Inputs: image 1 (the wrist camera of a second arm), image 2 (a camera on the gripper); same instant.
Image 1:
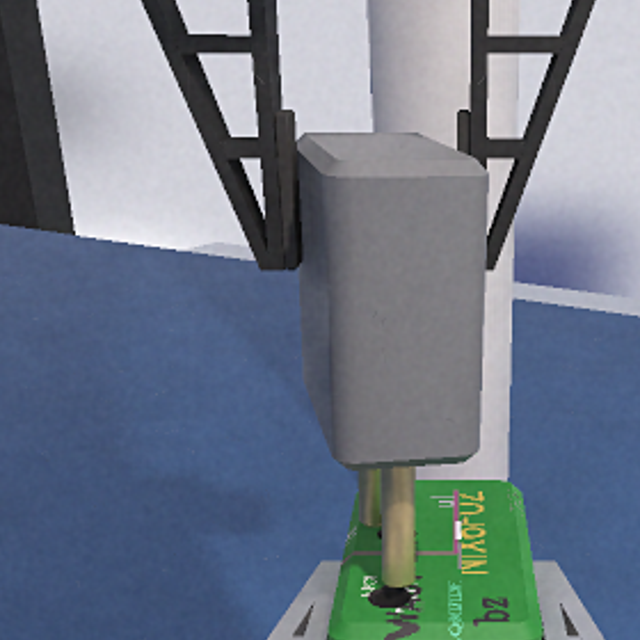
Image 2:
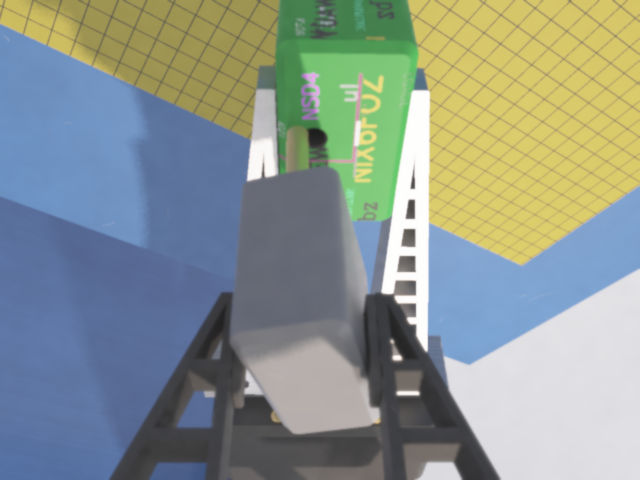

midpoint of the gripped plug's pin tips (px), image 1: (385, 550)
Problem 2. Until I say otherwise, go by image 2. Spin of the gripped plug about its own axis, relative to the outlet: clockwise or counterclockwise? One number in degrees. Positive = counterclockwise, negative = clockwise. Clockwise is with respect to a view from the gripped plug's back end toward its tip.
13.6
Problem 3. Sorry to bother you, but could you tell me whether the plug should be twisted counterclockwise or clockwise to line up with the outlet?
Clockwise
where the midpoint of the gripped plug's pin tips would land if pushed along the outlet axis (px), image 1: (385, 555)
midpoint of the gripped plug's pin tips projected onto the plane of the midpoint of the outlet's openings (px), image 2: (308, 163)
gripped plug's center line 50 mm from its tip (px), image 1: (381, 170)
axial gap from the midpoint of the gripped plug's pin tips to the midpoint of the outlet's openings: 0.8 mm
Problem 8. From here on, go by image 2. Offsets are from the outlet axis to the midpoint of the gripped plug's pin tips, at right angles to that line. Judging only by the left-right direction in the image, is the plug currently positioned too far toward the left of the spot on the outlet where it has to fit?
Yes
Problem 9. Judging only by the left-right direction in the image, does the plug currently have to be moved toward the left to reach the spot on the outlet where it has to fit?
No
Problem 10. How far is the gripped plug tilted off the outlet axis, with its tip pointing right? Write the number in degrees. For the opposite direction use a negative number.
-1.2
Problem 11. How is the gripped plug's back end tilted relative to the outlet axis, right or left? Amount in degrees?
right, 1.2 degrees
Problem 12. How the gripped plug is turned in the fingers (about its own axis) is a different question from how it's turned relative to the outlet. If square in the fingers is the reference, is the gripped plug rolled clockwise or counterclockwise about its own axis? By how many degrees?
counterclockwise, 13.6 degrees
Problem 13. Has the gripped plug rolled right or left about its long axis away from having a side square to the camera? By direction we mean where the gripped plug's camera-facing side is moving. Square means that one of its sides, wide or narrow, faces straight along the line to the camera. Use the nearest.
left
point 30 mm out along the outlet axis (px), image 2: (313, 280)
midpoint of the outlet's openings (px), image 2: (313, 171)
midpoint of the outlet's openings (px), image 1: (393, 563)
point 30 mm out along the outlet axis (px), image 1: (387, 349)
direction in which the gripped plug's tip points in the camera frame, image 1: [-0.02, 0.89, 0.45]
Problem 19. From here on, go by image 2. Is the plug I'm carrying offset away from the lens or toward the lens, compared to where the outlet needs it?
It's offset toward the lens.
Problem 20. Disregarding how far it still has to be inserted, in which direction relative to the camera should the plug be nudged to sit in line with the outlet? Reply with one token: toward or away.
away
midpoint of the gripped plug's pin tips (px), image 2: (308, 165)
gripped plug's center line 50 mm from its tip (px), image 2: (312, 374)
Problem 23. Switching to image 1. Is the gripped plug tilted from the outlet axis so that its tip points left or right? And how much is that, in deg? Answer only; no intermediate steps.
left, 1.2 degrees
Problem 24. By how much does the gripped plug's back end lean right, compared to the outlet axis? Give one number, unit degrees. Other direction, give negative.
1.2
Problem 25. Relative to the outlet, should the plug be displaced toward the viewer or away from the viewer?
Toward the viewer
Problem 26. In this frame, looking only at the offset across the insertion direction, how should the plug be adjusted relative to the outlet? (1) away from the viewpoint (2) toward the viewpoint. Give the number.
2
